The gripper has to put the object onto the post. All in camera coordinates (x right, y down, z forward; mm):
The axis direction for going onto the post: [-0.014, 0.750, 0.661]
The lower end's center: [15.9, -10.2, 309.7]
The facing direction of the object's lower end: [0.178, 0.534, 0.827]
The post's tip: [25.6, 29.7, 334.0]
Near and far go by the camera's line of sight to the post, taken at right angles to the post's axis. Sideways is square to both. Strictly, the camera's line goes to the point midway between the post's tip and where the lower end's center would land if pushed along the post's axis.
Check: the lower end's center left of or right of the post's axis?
left

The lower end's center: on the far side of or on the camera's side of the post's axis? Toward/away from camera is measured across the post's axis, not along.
far side

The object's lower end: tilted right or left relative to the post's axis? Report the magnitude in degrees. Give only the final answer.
9.4° right

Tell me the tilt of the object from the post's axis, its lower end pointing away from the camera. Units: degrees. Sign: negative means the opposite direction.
16.8
